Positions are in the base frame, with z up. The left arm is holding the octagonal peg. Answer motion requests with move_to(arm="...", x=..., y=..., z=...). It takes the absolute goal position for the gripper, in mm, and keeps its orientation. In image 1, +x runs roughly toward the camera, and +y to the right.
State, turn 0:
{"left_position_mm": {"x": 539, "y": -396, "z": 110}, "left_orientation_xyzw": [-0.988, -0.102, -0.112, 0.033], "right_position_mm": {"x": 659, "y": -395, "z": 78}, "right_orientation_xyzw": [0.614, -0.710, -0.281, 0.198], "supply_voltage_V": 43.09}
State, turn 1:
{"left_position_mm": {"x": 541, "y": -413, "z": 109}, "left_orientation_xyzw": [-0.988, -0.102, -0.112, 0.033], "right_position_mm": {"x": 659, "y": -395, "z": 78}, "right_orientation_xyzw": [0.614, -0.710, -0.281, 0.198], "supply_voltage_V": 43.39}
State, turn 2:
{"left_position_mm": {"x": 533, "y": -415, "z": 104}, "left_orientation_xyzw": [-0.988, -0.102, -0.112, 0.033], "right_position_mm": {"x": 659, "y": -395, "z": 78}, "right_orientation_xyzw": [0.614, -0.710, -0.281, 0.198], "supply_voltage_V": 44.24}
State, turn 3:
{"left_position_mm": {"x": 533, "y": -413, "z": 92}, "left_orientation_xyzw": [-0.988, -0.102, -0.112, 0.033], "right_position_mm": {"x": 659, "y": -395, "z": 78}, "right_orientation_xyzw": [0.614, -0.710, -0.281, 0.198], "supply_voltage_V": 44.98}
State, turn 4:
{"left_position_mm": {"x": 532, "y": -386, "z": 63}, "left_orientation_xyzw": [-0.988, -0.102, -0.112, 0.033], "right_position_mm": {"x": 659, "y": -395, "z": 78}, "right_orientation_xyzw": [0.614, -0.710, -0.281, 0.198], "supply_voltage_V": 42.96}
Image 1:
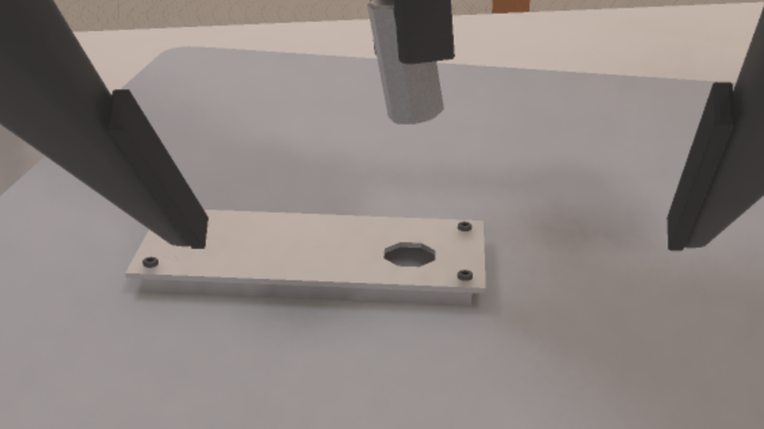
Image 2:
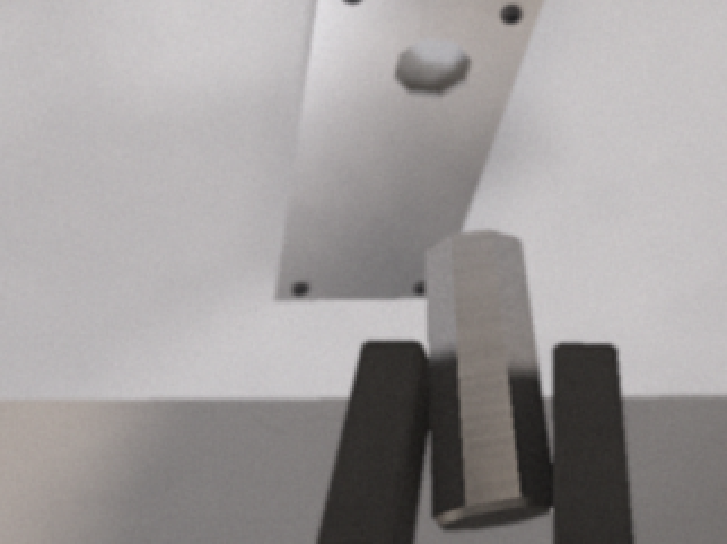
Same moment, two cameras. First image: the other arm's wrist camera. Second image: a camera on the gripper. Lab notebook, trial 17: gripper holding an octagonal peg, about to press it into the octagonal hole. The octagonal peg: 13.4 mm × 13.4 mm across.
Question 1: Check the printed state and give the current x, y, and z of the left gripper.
{"x": 532, "y": -386, "z": 63}

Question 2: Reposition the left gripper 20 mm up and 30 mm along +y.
move_to(arm="left", x=532, y=-356, z=83)

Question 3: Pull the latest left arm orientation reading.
[-0.988, -0.102, -0.112, 0.033]
